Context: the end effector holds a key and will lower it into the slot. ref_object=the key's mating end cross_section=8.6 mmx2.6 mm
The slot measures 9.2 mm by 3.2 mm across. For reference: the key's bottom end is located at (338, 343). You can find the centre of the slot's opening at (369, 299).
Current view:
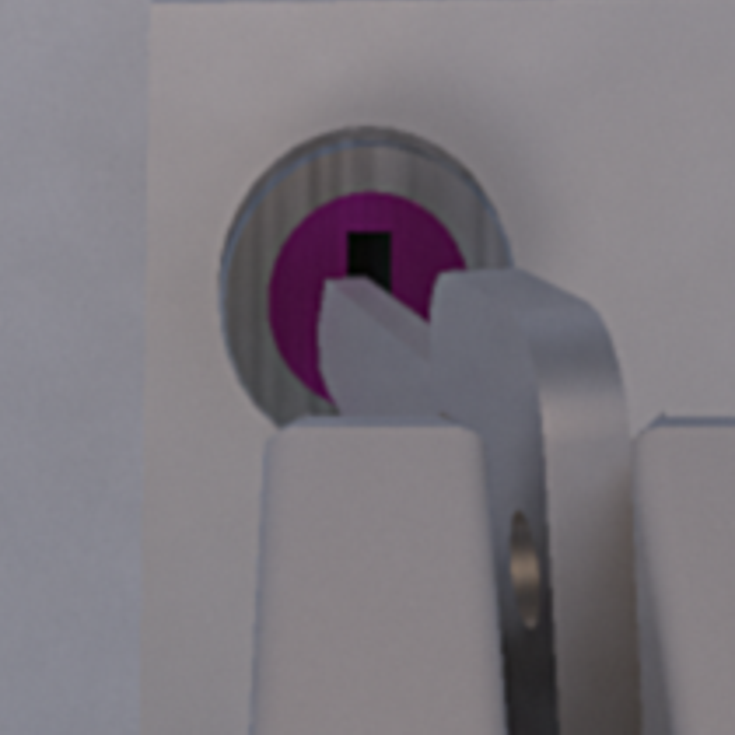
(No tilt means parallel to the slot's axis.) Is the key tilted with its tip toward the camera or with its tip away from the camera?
It's tilted 8° with its tip away from the camera.
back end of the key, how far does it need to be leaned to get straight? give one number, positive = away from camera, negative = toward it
+8°
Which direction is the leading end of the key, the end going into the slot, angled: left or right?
left
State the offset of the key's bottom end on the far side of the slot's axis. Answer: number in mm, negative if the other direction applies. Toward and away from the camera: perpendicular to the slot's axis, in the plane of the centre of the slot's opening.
-0.8
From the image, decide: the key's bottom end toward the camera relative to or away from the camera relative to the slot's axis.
Toward
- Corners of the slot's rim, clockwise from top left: (346, 231), (391, 230), (392, 367), (347, 369)
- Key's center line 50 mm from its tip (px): (582, 579)
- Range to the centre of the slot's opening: 14.0 cm
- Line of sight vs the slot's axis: 19 degrees
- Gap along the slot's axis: 9.0 mm
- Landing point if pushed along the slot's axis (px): (331, 295)
